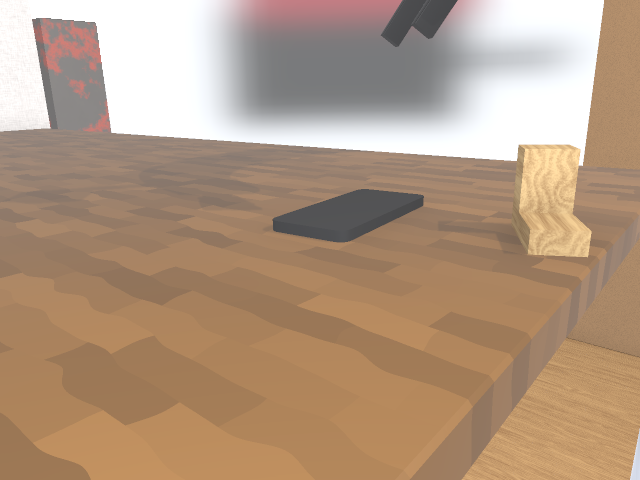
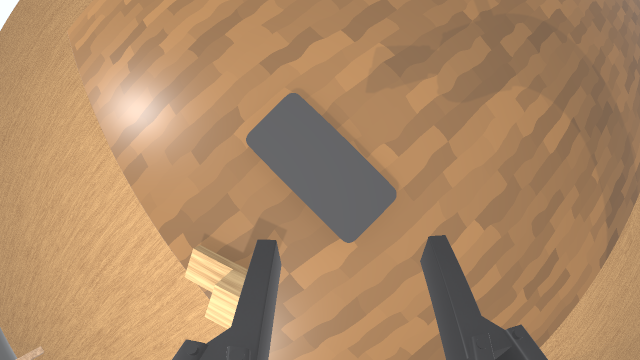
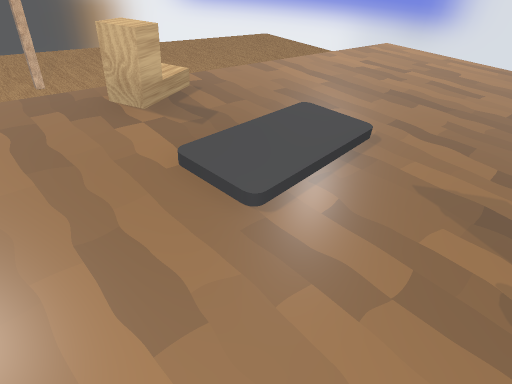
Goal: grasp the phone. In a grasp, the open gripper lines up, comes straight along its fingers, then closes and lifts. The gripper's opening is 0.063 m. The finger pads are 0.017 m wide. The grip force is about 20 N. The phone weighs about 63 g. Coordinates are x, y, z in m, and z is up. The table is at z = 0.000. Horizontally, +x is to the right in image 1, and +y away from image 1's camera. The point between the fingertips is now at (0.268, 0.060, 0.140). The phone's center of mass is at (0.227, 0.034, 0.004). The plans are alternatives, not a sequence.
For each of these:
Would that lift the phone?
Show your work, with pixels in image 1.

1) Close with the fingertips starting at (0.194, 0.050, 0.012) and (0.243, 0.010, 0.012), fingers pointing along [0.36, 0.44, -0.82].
Open fingertips: (315, 198) and (377, 207)
Their height above the table: 0.012 m
Way in: a finger hits the phone at (373, 215).
Answer: No

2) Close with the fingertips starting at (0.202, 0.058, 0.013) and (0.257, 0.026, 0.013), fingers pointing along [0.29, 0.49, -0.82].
Open fingertips: (324, 195) and (392, 202)
Their height above the table: 0.013 m
Way in: a finger hits the phone at (389, 209).
Answer: No
